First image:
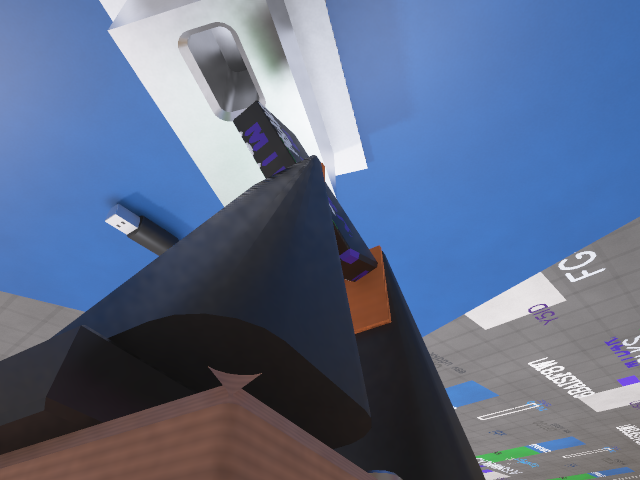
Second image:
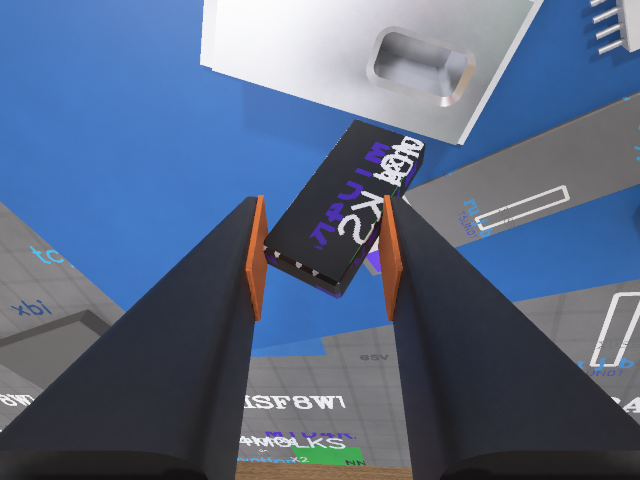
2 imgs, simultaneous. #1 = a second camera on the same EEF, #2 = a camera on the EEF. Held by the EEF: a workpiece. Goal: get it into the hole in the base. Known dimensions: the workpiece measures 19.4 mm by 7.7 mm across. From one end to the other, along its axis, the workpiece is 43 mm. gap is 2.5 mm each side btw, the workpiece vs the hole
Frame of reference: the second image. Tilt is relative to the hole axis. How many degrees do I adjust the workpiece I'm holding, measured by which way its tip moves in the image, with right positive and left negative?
-27.1°
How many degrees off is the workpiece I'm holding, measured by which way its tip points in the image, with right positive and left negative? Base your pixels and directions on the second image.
27.1°
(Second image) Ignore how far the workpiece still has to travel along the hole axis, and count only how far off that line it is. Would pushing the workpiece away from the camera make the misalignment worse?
Yes
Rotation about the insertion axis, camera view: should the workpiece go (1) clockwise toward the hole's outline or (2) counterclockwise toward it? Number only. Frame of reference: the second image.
1
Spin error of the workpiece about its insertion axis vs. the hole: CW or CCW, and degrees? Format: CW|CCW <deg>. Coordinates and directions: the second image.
CCW 14.8
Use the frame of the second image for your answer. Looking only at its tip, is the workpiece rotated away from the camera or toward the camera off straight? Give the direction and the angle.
Toward the camera, 13.2°
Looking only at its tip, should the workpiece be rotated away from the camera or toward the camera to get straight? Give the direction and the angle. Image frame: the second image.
Away from the camera, 13.2°
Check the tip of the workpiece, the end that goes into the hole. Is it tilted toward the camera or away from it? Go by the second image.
Toward the camera
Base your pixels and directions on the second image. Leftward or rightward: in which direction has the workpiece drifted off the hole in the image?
Leftward
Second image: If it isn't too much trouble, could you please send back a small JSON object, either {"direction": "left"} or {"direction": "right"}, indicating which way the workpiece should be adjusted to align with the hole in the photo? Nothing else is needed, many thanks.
{"direction": "right"}
